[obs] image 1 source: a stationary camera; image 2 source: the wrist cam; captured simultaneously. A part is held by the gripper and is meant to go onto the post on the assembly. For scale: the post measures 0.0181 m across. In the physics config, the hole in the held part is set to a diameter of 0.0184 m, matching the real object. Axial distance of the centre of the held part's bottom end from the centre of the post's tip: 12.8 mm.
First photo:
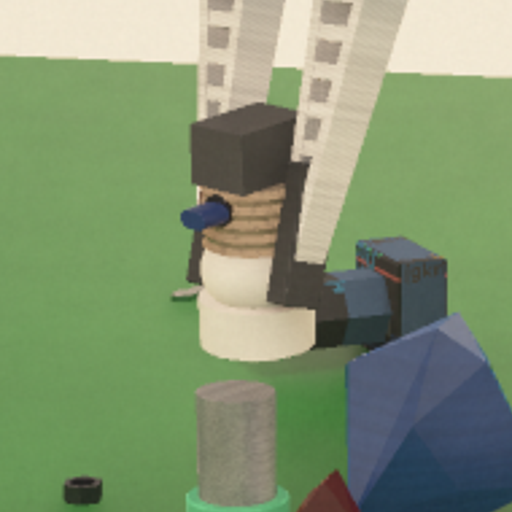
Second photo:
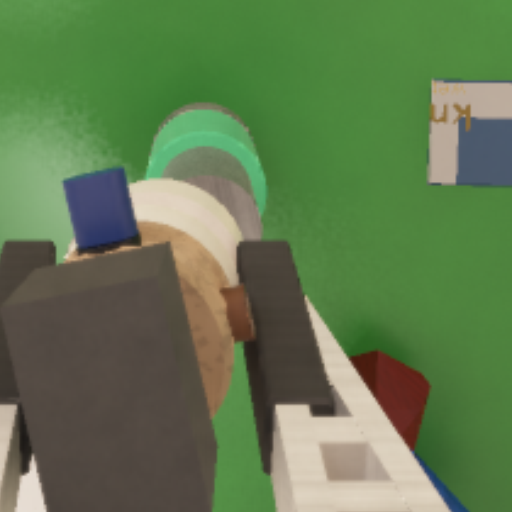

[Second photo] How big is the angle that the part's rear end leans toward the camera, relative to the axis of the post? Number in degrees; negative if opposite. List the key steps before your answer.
If it were straight, the part would be seen about 19° from end-on
It's seen about 16° from end-on
Its rear end leans 19 - 16 = 3° toward the camera, so its leading end points away from the camera
So: 3

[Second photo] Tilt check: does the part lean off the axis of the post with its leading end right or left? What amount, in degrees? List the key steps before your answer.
Leading end at (161, 263)
50 mm back along its center line: (107, 403)
If it were straight, that would be at (141, 439)
The difference has a component of 35.7 px left
At about 10.71 px/mm, that's 35.7 / 10.71 = 3.3 mm
Its rear end leans asin(3.3 / 50) = 4° that way, so its leading end points right
So: right, 4°

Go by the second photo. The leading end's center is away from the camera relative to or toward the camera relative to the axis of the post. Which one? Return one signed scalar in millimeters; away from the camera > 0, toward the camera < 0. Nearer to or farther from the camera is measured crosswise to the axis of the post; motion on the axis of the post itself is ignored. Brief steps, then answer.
The second photo: leading end at (161, 263), post at (206, 229)
The first photo: leading end at (258, 341), post at (235, 391)
Let g be the gap along the axis, d the offset away from the second photo's camera, and s the offset to the right in the second photo
s ≈ -6.8 mm
In the second photo it looks 4.8 mm out along the axis: 0.28 g + 0.96 d + 0.08 s = 4.8
In the first photo it looks 11.0 mm out along the axis: 0.96 g + 0.15 d + 0.24 s = 11.0
Solving: g = 12.9 mm, d = 1.8 mm
So: 1.8

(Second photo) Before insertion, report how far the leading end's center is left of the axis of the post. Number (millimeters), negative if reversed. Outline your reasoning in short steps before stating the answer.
Leading end at (161, 263), post at (206, 229)
Gap along the axis ≈ 12.8 mm
Pushed straight on, it lands at (164, 238)
Its miss has a component of 41.7 px left
Scale that way ≈ 6.08 px/mm
Offset = 41.7 / 6.08 = 6.9 mm
So: 6.9

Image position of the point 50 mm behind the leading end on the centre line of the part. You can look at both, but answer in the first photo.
(250, 125)

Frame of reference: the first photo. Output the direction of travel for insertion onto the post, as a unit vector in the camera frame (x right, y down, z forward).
[-0.01, 0.95, 0.30]

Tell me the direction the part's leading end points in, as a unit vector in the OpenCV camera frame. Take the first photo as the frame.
[0.00, 0.92, 0.39]

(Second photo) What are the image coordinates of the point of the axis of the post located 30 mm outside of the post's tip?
(209, 295)

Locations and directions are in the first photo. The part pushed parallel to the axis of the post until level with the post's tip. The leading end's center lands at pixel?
(258, 396)

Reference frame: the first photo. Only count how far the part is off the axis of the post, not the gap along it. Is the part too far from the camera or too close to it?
Too close to the camera, by 4.8 mm.

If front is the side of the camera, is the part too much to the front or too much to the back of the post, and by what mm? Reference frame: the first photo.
Too much to the front, 4.8 mm.
